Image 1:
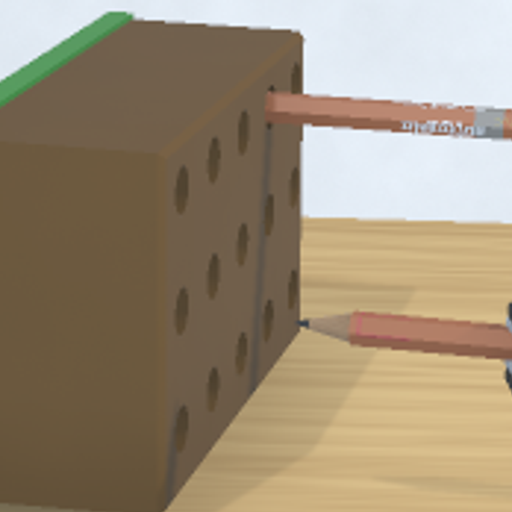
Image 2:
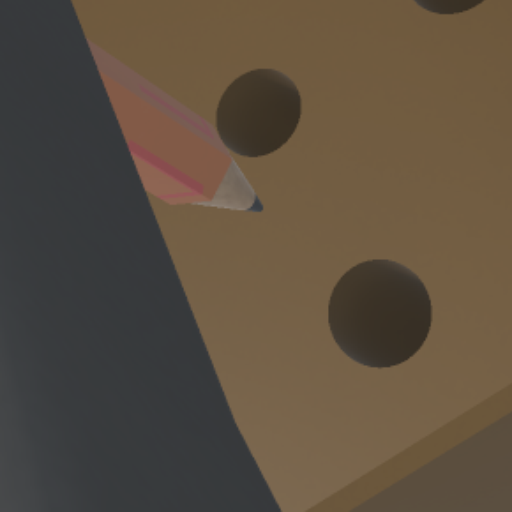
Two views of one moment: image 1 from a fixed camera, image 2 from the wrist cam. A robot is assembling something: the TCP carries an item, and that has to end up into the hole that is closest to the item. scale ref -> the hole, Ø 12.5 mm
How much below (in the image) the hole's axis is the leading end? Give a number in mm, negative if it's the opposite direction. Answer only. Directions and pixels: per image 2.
-3.3
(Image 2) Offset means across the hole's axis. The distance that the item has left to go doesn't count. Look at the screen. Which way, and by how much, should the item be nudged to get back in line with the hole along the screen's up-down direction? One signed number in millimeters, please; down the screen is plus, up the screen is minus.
+3.3 mm
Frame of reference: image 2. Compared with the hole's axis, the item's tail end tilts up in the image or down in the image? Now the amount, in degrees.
1.1° down
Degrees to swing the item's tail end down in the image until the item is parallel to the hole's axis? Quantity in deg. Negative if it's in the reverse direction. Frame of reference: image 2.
-1.1
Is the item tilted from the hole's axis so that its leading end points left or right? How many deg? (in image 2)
0.7° left
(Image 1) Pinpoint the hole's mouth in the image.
(181, 311)
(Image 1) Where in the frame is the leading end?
(296, 322)
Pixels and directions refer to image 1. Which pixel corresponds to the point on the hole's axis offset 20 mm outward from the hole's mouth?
(259, 317)
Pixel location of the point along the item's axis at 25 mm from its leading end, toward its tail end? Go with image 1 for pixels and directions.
(394, 331)
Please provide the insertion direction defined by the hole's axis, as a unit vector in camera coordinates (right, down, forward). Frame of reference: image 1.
[-0.99, -0.08, 0.11]
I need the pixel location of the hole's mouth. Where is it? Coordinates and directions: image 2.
(378, 312)
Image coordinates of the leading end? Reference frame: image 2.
(259, 207)
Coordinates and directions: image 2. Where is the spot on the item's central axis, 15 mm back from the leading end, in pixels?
(188, 162)
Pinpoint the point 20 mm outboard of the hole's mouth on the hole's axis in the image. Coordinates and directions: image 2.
(299, 263)
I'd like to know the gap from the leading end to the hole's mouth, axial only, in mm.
28.6
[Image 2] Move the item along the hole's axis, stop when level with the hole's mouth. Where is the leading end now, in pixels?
(375, 283)
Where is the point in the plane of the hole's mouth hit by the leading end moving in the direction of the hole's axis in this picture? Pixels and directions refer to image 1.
(185, 313)
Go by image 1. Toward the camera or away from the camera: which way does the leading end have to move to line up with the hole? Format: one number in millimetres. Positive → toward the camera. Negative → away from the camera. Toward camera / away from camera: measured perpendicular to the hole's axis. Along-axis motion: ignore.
+3.3
